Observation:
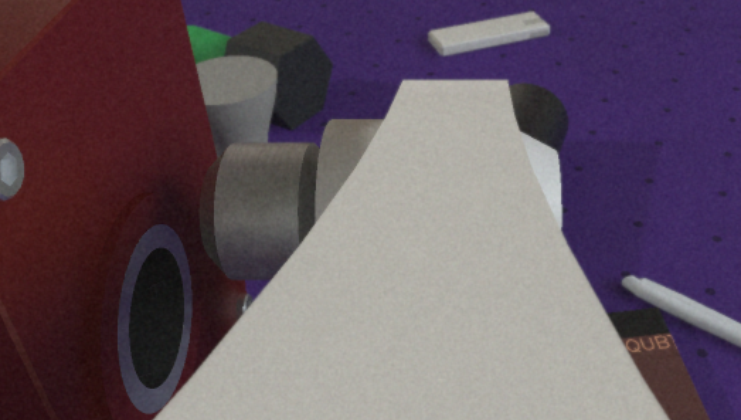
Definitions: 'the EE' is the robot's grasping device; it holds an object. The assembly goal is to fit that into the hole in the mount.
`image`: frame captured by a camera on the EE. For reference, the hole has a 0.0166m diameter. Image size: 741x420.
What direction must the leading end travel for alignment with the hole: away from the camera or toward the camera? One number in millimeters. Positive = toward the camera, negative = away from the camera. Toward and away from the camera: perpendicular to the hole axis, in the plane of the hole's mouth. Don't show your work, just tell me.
-2.2

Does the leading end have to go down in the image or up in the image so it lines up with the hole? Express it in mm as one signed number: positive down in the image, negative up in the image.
12.5
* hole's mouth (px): [158, 317]
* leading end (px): [215, 211]
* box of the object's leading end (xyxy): [199, 163, 230, 259]
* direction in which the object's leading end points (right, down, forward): [-1.00, 0.01, 0.00]

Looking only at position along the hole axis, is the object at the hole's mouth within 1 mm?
no
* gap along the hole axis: 7.2 mm
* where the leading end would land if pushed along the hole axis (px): [155, 211]
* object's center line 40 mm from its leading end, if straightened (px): [553, 210]
